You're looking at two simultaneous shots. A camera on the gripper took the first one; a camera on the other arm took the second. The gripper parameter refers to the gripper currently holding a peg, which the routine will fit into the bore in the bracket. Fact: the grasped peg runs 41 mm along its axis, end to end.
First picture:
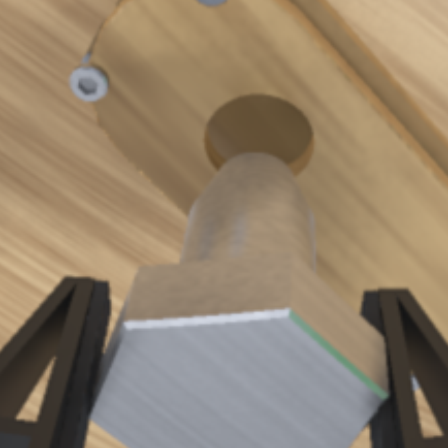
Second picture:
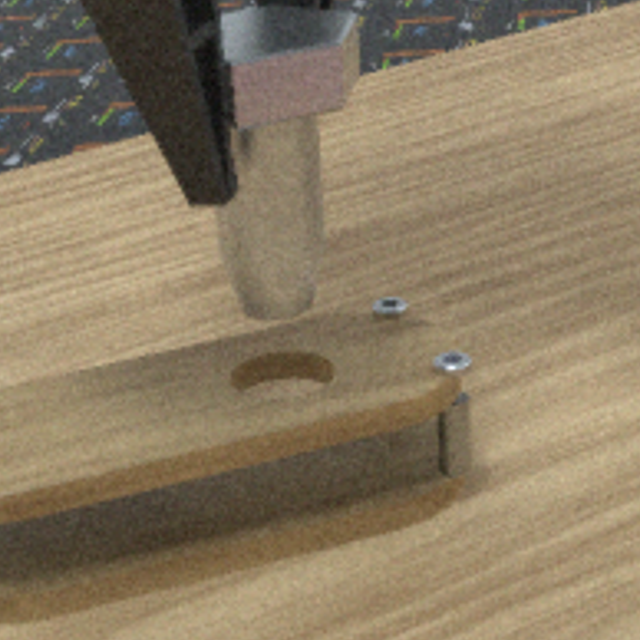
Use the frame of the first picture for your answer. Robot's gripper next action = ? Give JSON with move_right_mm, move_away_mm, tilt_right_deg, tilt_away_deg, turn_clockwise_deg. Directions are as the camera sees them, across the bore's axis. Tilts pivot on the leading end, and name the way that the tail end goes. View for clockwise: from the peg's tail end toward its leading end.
{"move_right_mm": 0.0, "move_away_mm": 0.0, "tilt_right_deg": 0, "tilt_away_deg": 0, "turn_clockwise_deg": 0}
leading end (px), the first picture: [255, 185]
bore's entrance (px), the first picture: [259, 142]
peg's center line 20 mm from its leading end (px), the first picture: [246, 279]
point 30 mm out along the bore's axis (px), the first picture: [247, 271]
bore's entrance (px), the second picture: [282, 374]
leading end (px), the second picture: [276, 305]
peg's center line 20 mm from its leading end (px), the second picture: [266, 179]
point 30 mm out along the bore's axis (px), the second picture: [266, 189]
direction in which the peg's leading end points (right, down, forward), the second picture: [0.11, 0.85, 0.51]
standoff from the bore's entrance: 11.6 mm
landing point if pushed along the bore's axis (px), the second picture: [282, 374]
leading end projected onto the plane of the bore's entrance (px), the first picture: [259, 142]
